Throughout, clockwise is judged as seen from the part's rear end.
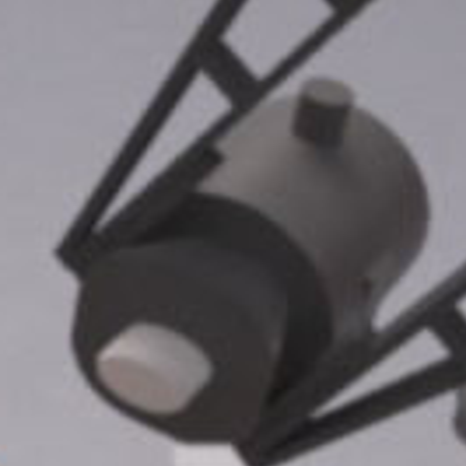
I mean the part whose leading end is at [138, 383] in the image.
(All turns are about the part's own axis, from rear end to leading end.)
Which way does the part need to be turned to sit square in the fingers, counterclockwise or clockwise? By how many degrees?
counterclockwise, 30°
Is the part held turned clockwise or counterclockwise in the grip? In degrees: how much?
clockwise, 30°
